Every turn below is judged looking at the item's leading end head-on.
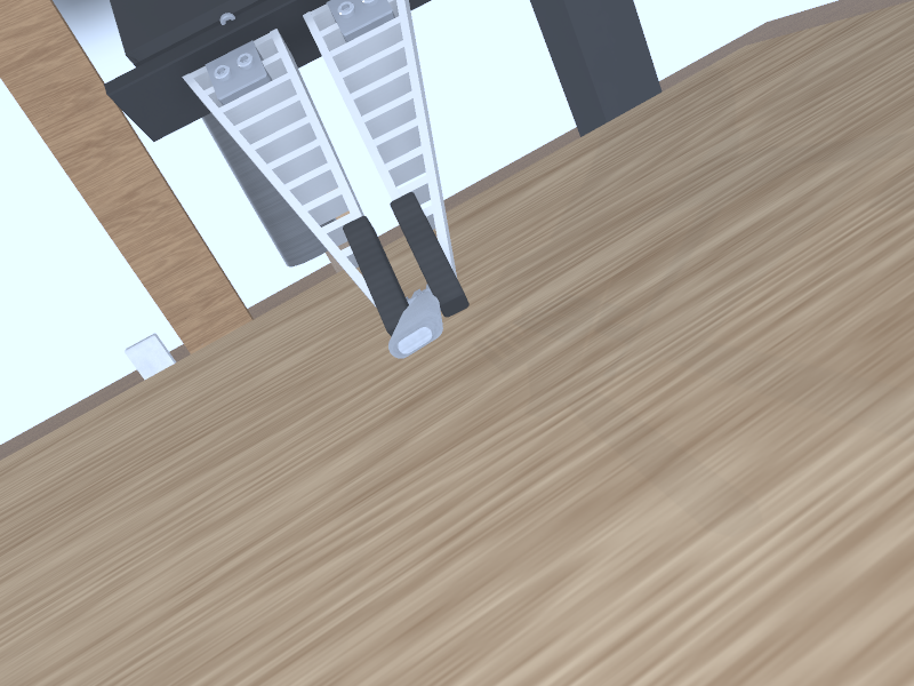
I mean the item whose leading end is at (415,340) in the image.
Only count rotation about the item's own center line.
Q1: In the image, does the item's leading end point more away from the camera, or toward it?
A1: Toward
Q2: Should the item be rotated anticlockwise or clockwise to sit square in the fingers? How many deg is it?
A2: 6 degrees clockwise
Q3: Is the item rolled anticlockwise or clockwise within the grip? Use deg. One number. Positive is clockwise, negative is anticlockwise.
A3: -6
